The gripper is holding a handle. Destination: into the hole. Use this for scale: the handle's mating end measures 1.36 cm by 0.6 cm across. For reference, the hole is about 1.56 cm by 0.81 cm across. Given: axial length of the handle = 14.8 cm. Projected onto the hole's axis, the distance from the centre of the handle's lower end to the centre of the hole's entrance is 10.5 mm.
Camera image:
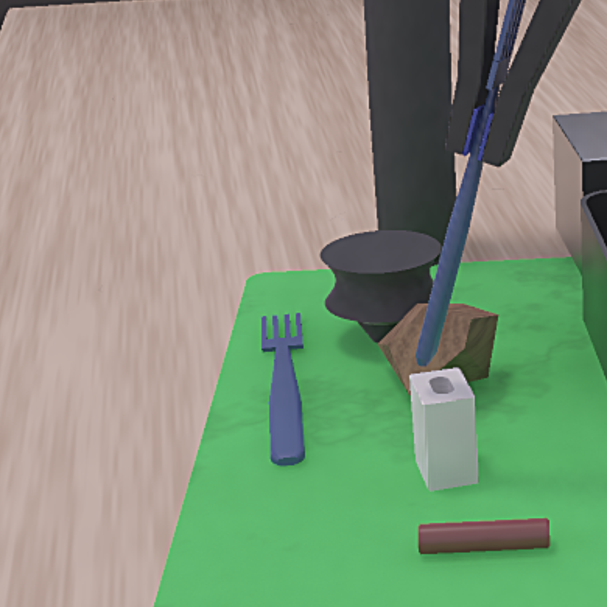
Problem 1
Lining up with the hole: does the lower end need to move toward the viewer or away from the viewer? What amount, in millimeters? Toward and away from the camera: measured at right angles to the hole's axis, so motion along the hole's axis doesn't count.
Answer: Away, 1 mm
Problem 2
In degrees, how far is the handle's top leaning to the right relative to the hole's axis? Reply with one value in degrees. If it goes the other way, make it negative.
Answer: 17
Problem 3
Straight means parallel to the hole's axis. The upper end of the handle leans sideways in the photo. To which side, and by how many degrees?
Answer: Right, 17°
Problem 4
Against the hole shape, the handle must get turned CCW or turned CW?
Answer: CCW
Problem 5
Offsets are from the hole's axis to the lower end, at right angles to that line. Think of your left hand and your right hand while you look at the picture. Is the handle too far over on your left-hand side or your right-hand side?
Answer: It's too far over on the left-hand side.
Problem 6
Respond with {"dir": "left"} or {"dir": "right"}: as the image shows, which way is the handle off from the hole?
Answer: {"dir": "left"}
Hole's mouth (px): (441, 385)
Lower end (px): (423, 362)
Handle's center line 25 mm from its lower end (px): (439, 302)
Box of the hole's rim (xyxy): [428, 376, 454, 394]
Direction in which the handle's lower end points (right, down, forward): [-0.28, 0.89, 0.35]
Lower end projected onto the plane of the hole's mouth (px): (425, 387)
